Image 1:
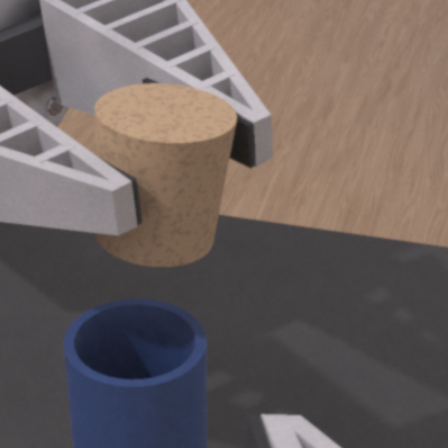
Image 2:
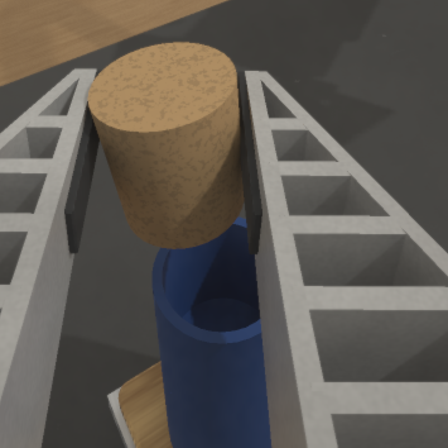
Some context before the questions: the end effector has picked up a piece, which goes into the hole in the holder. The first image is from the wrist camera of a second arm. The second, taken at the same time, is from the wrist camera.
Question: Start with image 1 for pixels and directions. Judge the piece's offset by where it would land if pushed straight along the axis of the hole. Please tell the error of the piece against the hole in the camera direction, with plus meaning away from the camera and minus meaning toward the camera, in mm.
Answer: +4.5 mm

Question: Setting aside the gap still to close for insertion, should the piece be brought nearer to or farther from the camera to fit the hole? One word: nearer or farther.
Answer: nearer

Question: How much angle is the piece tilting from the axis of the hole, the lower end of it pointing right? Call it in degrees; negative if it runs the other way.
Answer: -6
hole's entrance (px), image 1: [134, 340]
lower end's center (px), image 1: [154, 234]
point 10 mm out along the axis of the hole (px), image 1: [132, 301]
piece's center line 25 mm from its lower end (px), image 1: [164, 123]
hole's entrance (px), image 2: [221, 272]
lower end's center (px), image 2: [184, 197]
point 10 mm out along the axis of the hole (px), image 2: [219, 240]
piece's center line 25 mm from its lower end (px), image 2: [164, 93]
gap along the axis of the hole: 23.3 mm
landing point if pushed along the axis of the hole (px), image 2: [190, 276]
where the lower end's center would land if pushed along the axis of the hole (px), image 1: [157, 326]

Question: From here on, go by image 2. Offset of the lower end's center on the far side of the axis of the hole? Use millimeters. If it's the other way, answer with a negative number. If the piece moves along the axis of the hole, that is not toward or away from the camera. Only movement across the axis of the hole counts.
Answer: -0.4

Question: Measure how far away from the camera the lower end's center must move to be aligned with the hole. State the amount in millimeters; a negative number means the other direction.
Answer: 0.4
